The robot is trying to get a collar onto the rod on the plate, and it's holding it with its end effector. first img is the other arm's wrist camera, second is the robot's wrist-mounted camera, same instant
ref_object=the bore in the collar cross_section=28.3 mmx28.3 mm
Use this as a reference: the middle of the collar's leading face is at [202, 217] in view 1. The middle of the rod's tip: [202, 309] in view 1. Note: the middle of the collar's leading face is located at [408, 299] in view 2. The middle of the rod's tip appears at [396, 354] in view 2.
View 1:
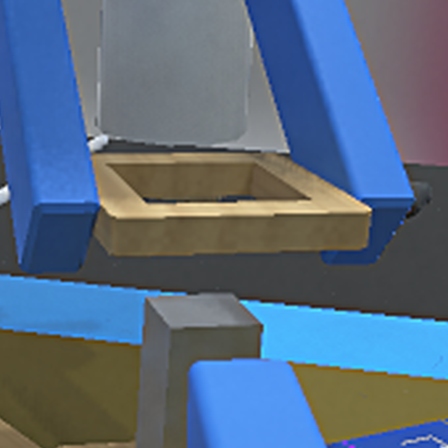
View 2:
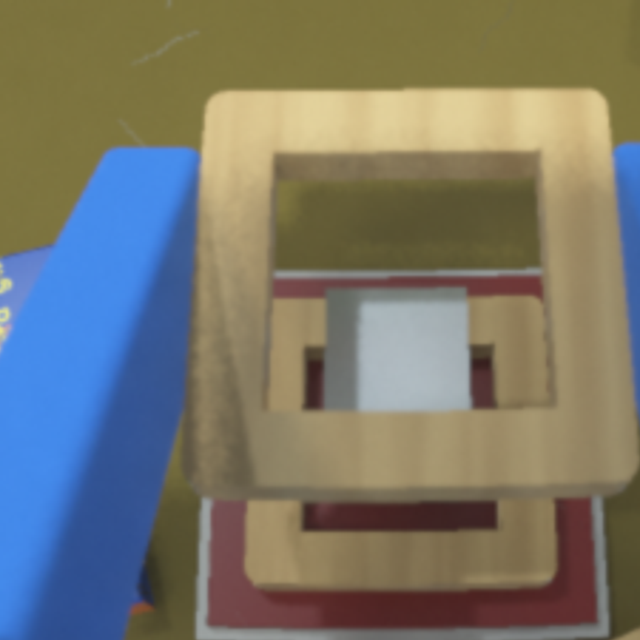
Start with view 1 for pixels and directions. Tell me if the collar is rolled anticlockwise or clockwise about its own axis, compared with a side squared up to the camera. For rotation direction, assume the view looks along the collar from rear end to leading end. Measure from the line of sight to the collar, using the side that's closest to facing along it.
Anticlockwise

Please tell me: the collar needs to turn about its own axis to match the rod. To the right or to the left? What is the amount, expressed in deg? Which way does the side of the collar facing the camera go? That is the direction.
0°

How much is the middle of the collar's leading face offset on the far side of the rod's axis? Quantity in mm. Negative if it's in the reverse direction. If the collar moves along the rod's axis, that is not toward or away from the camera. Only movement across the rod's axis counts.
-1
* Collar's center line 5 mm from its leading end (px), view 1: [204, 189]
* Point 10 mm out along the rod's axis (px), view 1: [206, 256]
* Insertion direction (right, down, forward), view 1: [-0.04, 0.95, 0.32]
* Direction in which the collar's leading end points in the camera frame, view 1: [-0.03, 0.94, 0.33]
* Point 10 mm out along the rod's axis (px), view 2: [395, 324]
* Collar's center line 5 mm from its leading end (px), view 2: [408, 280]
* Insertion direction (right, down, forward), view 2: [0.01, 0.53, 0.85]
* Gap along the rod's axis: 17 mm
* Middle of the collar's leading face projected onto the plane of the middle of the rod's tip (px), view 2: [408, 353]
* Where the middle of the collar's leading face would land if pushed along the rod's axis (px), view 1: [195, 310]
